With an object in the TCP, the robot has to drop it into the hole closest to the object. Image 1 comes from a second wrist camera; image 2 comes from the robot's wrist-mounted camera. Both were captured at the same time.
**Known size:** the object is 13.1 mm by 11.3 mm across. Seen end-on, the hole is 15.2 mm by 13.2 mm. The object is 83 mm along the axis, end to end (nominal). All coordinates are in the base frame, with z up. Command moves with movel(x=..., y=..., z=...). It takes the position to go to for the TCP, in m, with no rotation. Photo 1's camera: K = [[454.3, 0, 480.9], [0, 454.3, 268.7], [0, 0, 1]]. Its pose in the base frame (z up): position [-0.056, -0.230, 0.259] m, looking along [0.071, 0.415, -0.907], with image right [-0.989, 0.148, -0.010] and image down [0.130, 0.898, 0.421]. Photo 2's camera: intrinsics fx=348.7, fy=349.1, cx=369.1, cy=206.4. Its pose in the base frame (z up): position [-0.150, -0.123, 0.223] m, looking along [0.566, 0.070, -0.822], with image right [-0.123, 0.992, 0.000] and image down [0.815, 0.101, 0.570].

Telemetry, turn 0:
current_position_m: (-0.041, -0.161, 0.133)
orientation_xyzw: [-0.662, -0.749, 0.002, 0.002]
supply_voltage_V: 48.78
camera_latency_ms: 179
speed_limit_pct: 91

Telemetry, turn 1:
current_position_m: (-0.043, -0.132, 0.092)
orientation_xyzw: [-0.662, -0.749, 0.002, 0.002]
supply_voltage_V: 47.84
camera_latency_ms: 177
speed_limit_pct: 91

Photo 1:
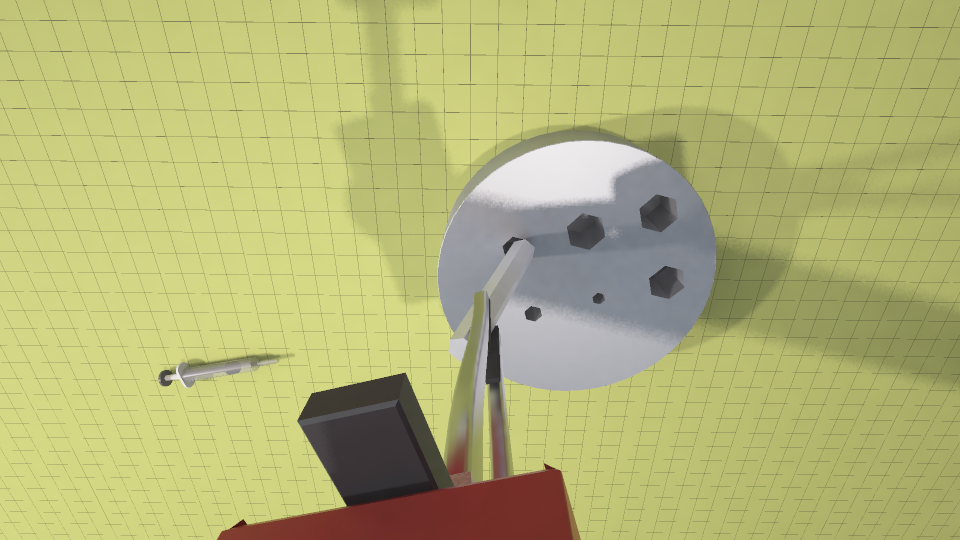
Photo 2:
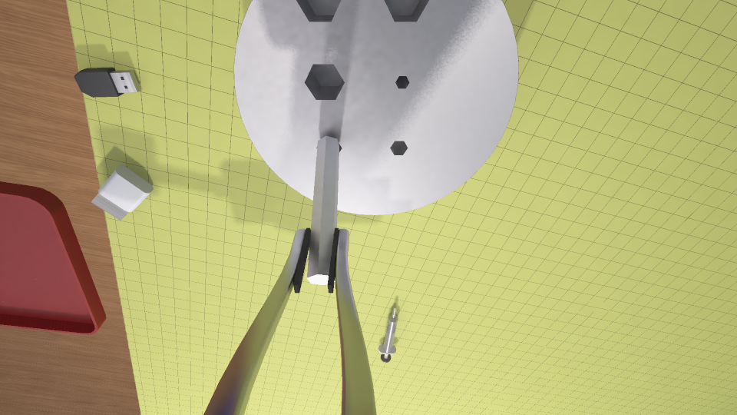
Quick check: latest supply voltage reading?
47.84 V
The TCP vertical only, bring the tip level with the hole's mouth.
movel(x=-0.043, y=-0.132, z=0.089)
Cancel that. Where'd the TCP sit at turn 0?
(-0.041, -0.161, 0.133)
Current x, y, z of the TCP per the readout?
(-0.043, -0.132, 0.092)
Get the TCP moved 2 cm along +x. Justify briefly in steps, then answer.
Now at (-0.043, -0.132, 0.092)
Move by (0.020, 0.000, 0.000)
x: -0.043 + 0.020 = -0.023
y: -0.132 + 0.000 = -0.132
z: 0.092 + 0.000 = 0.092
Answer: movel(x=-0.023, y=-0.132, z=0.092)
